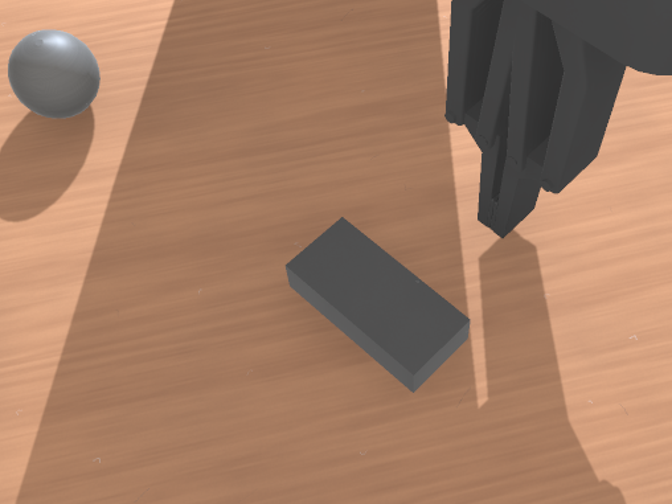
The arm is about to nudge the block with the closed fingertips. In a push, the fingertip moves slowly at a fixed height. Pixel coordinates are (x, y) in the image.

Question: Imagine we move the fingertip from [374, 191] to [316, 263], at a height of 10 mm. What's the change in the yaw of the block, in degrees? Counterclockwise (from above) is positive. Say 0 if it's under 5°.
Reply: 36
